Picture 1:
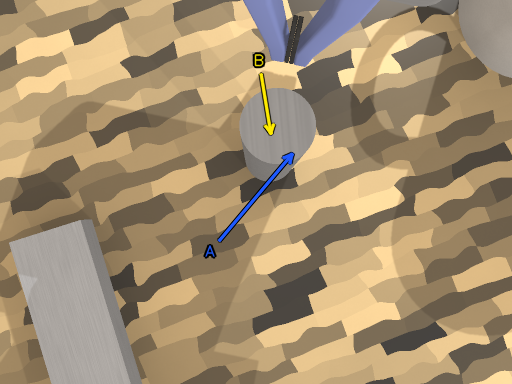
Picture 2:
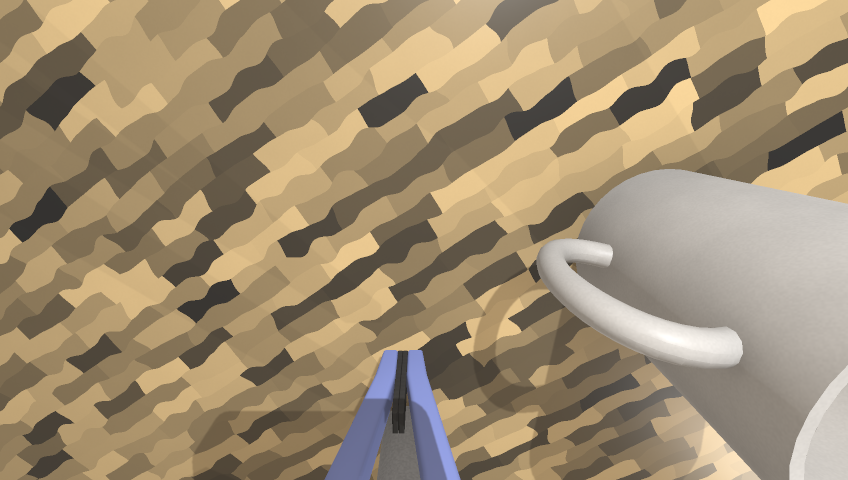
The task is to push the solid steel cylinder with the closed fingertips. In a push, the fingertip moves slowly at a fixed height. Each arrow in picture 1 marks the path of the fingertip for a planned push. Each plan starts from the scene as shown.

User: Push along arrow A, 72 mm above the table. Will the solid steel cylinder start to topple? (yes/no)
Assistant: yes

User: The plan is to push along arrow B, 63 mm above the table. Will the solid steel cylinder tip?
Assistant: Yes
